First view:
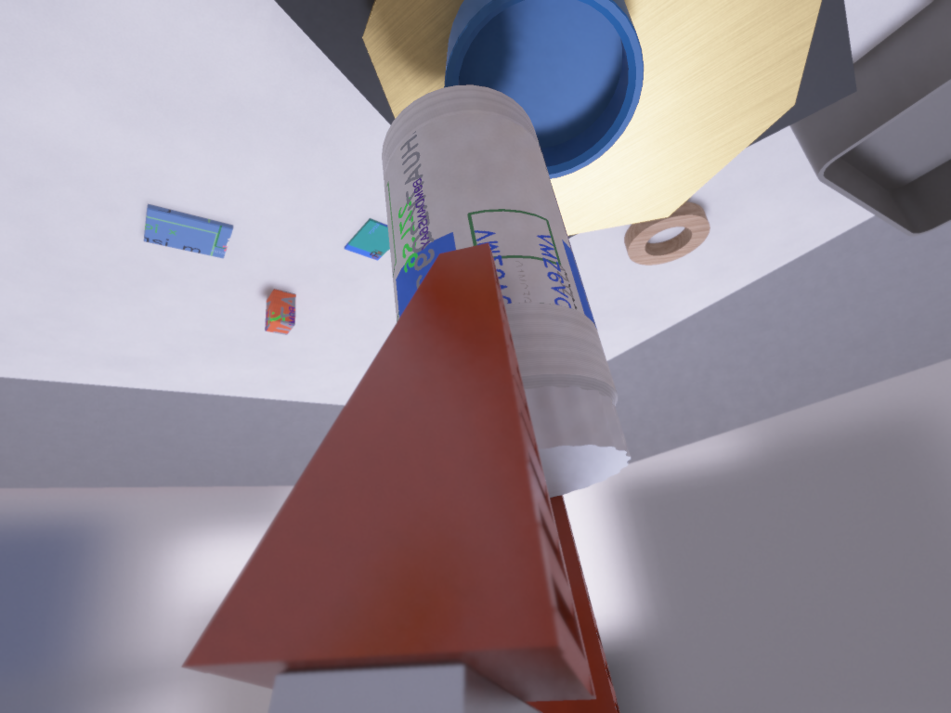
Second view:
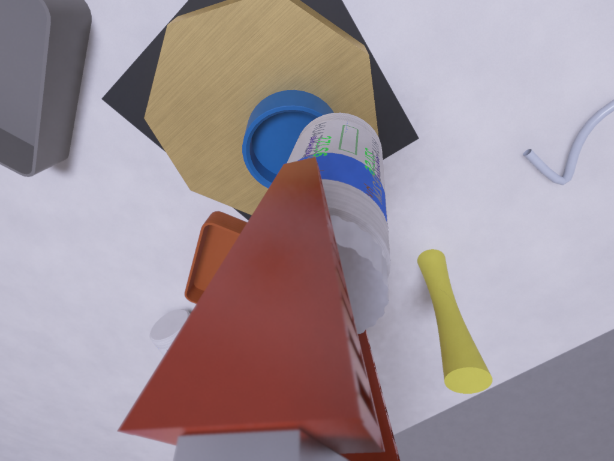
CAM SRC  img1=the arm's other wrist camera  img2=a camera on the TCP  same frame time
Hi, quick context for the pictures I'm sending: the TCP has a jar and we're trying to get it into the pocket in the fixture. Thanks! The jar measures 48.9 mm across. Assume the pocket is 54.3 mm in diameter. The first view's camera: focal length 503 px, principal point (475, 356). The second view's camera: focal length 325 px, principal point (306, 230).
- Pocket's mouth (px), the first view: (542, 96)
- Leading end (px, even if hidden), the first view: (459, 154)
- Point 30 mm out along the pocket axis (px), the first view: (548, 151)
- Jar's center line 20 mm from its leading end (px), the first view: (468, 200)
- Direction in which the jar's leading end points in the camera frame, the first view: [-0.15, -0.87, 0.47]
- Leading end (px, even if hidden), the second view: (338, 155)
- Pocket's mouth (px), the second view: (292, 155)
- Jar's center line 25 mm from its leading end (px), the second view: (334, 175)
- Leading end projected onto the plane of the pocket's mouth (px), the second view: (335, 140)
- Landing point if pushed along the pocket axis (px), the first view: (460, 125)
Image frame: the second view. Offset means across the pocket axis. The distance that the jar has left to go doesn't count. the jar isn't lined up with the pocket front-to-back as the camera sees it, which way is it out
forward, toward the camera
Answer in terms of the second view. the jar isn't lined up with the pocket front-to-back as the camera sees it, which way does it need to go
back, away from the camera
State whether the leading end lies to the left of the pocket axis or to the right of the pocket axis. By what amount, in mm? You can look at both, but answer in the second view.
Right, 26.9 mm
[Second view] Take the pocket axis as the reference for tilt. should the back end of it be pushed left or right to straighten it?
right
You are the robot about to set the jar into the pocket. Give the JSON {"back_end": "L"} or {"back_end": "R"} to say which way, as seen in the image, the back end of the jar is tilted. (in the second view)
{"back_end": "L"}
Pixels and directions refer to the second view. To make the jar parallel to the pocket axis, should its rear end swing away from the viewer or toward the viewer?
Away
